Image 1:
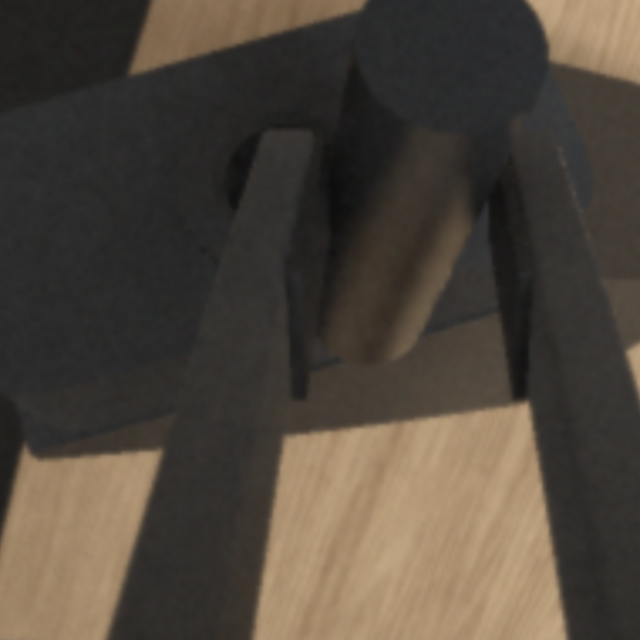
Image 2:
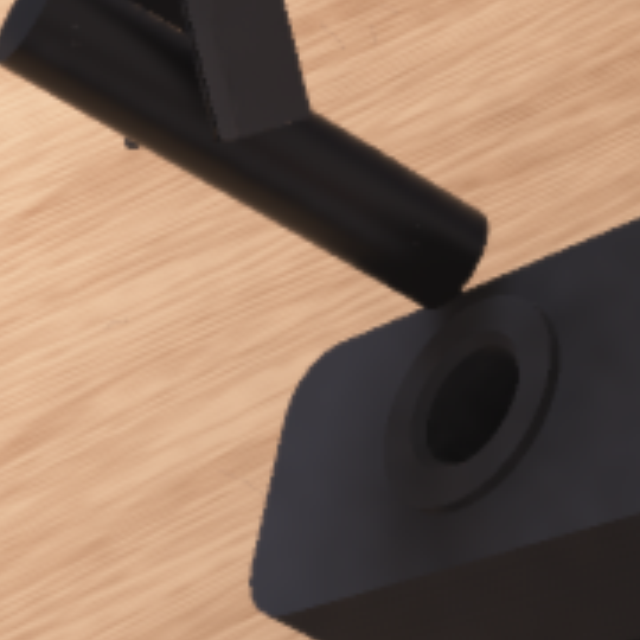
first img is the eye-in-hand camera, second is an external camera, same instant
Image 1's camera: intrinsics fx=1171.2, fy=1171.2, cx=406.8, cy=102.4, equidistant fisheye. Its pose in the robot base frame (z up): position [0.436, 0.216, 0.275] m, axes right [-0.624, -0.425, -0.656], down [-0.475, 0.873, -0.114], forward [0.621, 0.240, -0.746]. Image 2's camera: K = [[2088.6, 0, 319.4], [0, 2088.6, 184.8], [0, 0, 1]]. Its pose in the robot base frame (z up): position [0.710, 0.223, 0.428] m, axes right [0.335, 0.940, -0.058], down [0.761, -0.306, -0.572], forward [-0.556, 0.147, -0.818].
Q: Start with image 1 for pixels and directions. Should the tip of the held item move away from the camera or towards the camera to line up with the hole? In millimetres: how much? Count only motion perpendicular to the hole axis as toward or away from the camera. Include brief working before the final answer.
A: Image 1: tip at (367, 307), hole at (284, 175)
Image 2: tip at (452, 259), hole at (464, 399)
Let g be the gap along the axis, d the offset away from image 1's camera, and s the offset to the right in image 1
s ≈ 10.9 mm
In image 1 it looks -22.5 mm out along the axis: 0.4 g + 0.92 d - 0.07 s = -22.5
In image 2 it looks 13.5 mm out along the axis: 0.83 g - 0.23 d + 0.51 s = 13.5
Solving: g = 2.7 mm, d = -24.8 mm
So: Away, 24.8 mm
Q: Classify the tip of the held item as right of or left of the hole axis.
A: Right
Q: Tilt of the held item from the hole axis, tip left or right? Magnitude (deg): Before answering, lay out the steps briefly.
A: Tip at (367, 307)
50 mm back along its center line: (408, 181)
If it were straight, that would be at (366, 185)
The difference has a component of 42.9 px right
At about 8.58 px/mm, that's 42.9 / 8.58 = 5.0 mm
Its back end leans asin(5.0 / 50) = 6° that way, so its tip points left
So: Left, 6°
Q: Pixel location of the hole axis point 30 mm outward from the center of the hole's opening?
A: (270, 93)
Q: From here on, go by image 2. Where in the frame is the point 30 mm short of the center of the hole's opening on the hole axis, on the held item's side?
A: (320, 310)
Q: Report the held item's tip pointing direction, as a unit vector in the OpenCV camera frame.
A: [0.80, 0.47, 0.38]
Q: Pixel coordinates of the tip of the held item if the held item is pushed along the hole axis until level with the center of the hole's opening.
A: (463, 267)
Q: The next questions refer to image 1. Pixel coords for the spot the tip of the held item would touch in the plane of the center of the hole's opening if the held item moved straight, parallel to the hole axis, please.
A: (367, 312)
